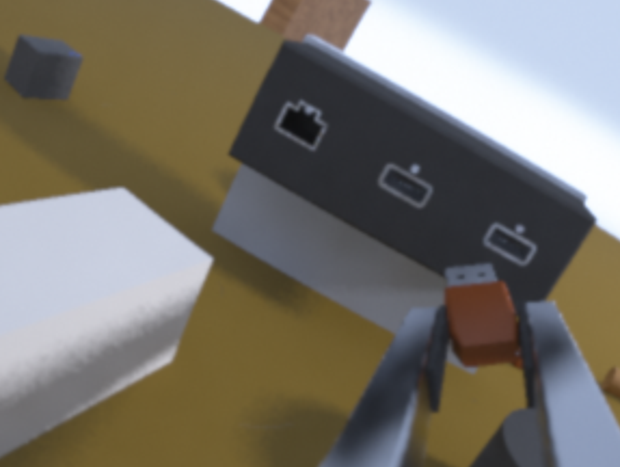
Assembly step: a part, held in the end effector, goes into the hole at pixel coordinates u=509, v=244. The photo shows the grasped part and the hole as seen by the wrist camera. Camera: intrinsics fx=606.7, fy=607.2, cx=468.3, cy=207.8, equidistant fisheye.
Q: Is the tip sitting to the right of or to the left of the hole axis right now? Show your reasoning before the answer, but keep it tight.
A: Tip at (469, 273), hole at (509, 244)
Gap along the axis ≈ 14.0 mm
Pushed straight in, it lands at (468, 256)
Its miss has a component of 42.3 px to the left
Scale that way ≈ 3.51 px/mm
Offset = 42.3 / 3.51 = 12.1 mm
So: Left

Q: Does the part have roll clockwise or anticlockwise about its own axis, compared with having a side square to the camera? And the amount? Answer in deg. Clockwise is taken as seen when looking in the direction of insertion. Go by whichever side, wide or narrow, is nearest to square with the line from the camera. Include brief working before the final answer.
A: Across its tip, its midline runs from (446, 275) to (491, 270)
Square to the camera, that would run from (446, 278) to (491, 267)
So it's rolled about 9° clockwise
So: 9° clockwise

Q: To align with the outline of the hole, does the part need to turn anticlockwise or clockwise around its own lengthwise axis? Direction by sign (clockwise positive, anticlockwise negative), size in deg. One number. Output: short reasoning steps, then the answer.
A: Across its tip, its midline runs from (446, 275) to (491, 270)
Matched to the hole, that would run from (449, 263) to (488, 282)
So it's rolled about 34° anticlockwise
So: 34

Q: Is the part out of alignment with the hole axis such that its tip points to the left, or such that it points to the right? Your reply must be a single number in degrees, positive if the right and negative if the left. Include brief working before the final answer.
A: Tip at (469, 273)
30 mm back along its center line: (484, 336)
If it were straight, that would be at (469, 318)
The difference has a component of 12.8 px to the right
At about 4.57 px/mm, that's 12.8 / 4.57 = 2.8 mm
Its back end leans asin(2.8 / 30) = 5° that way, so its tip points to the left
So: -5

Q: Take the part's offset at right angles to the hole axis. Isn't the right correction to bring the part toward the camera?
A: Yes

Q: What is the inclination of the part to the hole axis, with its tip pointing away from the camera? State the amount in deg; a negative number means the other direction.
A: -10

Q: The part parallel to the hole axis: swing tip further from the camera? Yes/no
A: Yes

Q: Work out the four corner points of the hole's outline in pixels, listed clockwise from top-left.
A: (495, 226), (533, 247), (524, 262), (486, 241)

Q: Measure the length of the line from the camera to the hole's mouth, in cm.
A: 17.3 cm

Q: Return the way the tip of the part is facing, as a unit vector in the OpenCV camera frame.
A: [-0.12, -0.37, 0.92]

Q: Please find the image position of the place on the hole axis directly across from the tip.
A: (513, 260)

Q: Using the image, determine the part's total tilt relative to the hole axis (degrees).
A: 11
